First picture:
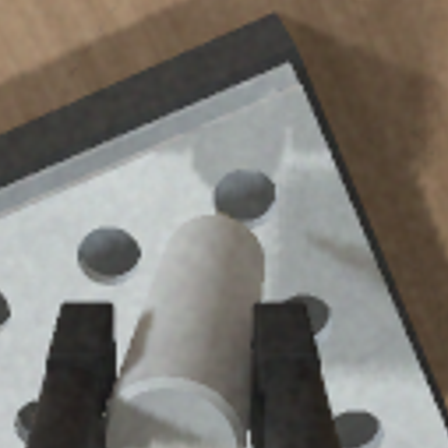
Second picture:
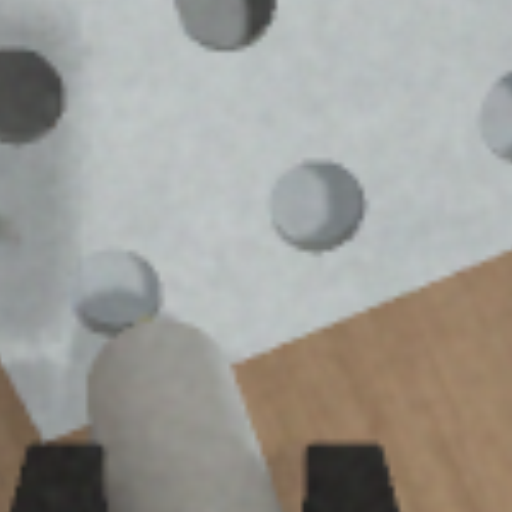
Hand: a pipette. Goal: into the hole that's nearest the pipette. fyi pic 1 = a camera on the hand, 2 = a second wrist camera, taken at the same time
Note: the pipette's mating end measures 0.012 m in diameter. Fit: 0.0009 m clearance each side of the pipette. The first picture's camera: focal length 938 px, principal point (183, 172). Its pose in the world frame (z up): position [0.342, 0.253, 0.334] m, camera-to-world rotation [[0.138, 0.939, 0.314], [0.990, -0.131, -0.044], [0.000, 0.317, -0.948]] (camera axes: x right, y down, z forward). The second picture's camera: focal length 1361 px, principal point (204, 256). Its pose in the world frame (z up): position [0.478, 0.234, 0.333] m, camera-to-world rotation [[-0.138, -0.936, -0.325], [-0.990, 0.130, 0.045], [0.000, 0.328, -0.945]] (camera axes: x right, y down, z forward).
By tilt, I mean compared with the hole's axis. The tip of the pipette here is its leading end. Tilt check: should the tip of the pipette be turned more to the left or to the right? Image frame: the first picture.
left
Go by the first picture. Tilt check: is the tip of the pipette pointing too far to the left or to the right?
right
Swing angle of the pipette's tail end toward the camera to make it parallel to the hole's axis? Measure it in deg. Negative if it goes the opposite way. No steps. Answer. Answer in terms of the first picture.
-1
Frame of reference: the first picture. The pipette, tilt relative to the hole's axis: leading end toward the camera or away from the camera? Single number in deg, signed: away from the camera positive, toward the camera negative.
1
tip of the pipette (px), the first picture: (224, 219)
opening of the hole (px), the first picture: (245, 199)
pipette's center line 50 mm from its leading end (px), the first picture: (195, 340)
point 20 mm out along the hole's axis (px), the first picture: (252, 235)
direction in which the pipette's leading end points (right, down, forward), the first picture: [0.13, -0.31, 0.94]
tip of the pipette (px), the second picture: (145, 323)
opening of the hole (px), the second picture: (114, 293)
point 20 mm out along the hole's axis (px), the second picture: (105, 347)
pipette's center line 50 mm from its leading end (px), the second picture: (186, 505)
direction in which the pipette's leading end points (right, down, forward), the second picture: [-0.13, -0.33, 0.94]
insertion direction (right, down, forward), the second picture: [0.00, -0.33, 0.94]
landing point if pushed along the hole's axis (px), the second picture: (148, 293)
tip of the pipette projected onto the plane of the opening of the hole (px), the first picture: (222, 199)
